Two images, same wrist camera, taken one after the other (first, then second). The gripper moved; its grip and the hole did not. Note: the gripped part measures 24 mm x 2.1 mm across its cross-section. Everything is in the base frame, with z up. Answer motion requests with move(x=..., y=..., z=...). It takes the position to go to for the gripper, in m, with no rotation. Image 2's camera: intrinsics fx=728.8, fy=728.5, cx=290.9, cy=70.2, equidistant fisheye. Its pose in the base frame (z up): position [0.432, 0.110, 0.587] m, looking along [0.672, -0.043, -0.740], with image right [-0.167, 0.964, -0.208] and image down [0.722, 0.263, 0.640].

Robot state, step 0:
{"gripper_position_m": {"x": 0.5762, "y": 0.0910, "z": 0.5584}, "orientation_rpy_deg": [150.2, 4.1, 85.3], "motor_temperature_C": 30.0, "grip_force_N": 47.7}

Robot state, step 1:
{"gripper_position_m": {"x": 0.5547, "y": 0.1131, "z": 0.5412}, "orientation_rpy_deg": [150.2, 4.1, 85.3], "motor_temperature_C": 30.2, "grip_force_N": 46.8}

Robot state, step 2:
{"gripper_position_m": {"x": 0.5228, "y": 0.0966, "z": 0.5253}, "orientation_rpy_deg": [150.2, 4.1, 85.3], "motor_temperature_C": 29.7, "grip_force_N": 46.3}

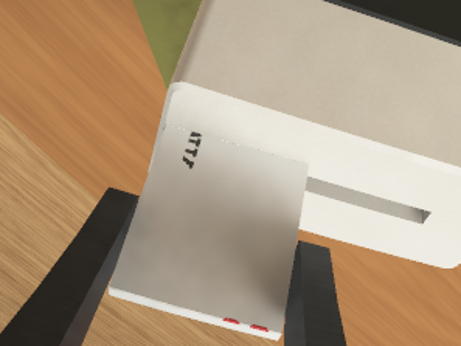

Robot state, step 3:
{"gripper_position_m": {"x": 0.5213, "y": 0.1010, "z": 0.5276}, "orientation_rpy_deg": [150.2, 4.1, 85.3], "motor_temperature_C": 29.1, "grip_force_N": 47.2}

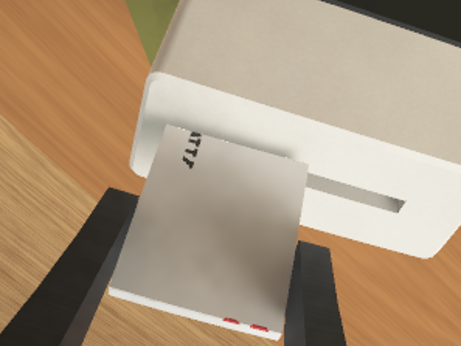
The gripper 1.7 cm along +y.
move(x=0.5213, y=0.1180, z=0.5276)
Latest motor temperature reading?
29.1 C
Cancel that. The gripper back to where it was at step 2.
move(x=0.5228, y=0.0966, z=0.5253)
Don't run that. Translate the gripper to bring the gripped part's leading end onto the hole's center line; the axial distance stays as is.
move(x=0.5294, y=0.1185, z=0.5263)
